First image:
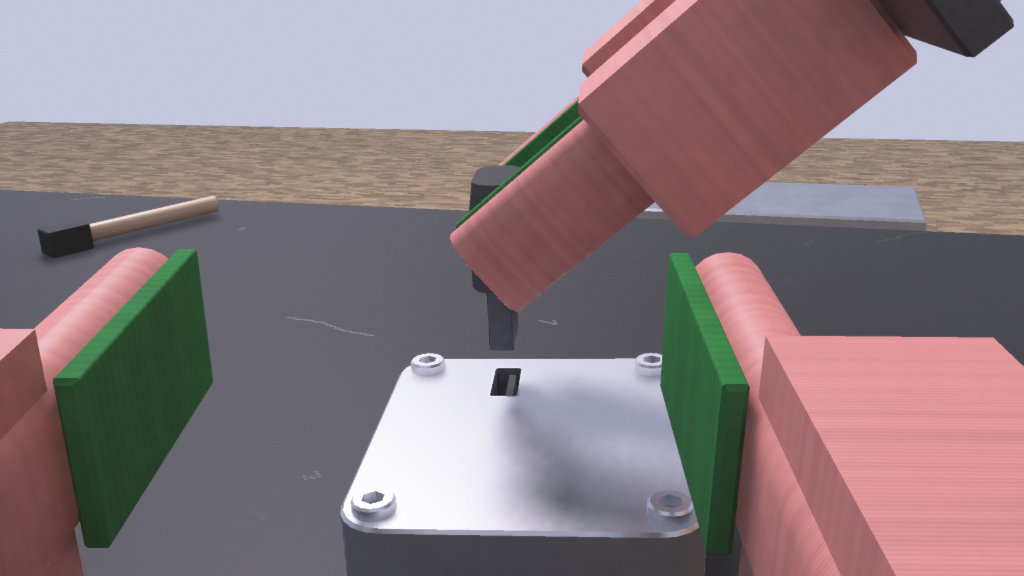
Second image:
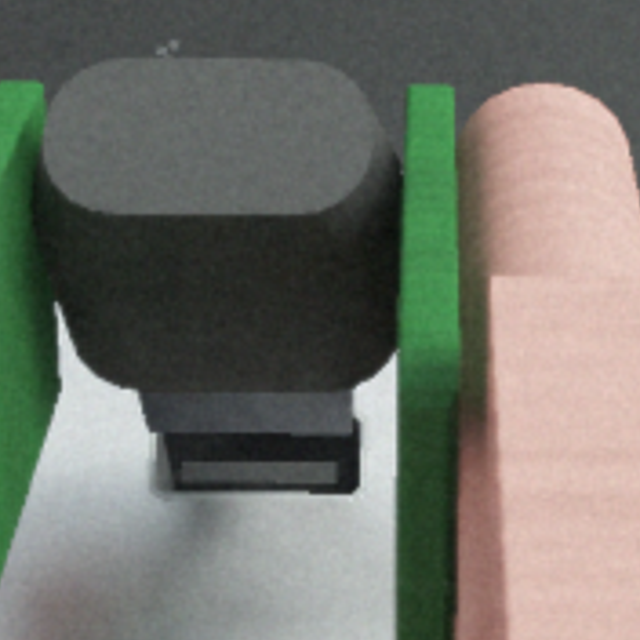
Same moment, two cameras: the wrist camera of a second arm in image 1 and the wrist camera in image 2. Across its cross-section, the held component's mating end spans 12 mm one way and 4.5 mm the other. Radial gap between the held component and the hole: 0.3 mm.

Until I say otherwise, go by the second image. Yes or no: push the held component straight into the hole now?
Yes. It's lined up and straight, so push it straight in.
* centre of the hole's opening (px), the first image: (506, 381)
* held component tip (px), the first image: (504, 338)
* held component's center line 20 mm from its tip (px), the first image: (499, 237)
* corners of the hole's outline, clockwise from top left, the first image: (495, 368), (521, 368), (516, 396), (489, 396)
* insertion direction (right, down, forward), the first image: [0.04, 0.94, 0.34]
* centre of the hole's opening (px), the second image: (258, 453)
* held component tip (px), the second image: (252, 398)
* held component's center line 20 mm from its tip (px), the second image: (226, 246)
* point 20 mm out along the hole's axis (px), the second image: (237, 320)
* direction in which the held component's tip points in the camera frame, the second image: [0.00, 0.47, 0.88]
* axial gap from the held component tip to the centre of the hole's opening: 9.0 mm
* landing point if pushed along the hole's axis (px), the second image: (260, 454)
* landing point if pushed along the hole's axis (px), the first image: (506, 381)
